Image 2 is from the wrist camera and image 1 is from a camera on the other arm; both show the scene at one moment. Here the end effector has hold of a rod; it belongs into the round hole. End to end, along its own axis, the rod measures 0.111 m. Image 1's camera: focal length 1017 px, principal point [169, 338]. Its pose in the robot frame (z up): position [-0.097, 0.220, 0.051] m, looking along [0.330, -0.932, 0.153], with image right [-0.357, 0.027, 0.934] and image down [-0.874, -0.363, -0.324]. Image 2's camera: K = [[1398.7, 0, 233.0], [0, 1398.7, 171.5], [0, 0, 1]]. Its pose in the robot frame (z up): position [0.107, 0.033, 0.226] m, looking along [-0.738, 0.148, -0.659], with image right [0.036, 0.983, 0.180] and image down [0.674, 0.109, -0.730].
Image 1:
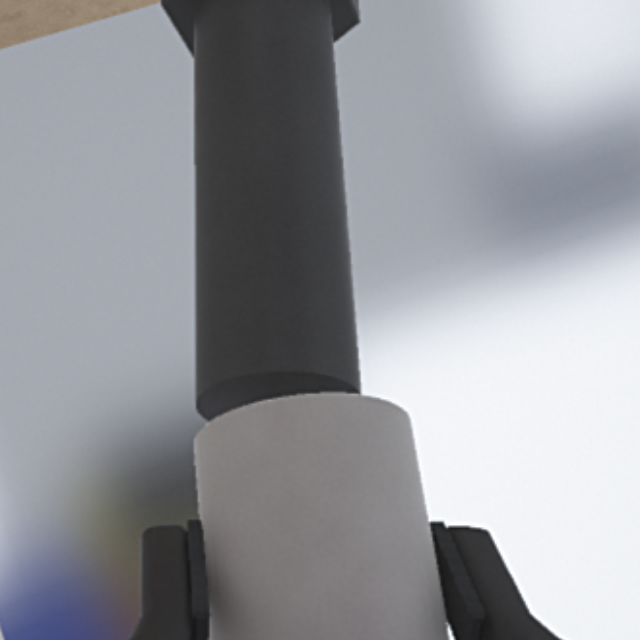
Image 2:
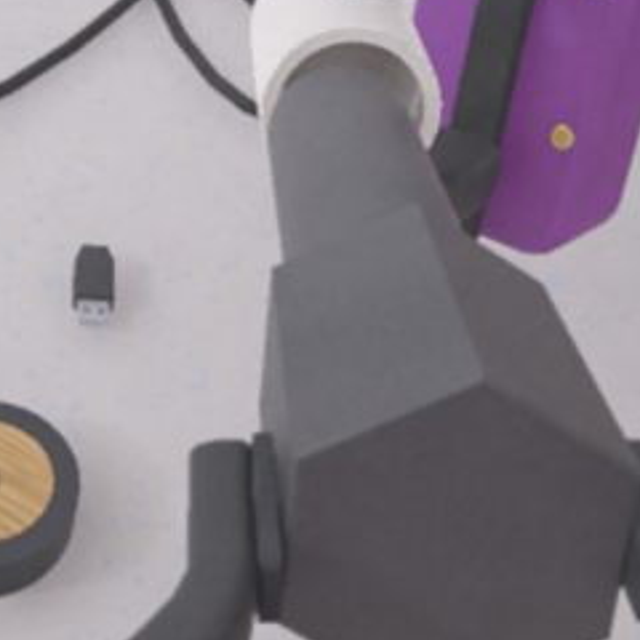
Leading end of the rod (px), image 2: [339, 135]

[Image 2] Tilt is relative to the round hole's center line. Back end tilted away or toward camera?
toward

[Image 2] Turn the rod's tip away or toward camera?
toward
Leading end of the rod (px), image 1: [278, 404]
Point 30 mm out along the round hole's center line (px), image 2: [370, 190]
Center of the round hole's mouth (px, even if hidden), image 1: [301, 432]
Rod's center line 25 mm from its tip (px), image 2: [355, 191]
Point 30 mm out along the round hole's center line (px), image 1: [277, 244]

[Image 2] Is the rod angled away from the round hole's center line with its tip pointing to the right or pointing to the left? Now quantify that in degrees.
1° left
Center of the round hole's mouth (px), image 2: [350, 111]

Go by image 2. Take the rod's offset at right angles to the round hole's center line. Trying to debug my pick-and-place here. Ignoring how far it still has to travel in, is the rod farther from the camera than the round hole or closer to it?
Farther
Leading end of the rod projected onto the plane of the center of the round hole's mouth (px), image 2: [336, 123]
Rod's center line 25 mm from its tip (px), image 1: [271, 252]
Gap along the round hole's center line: 5.0 mm
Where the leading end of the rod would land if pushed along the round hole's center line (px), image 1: [282, 438]
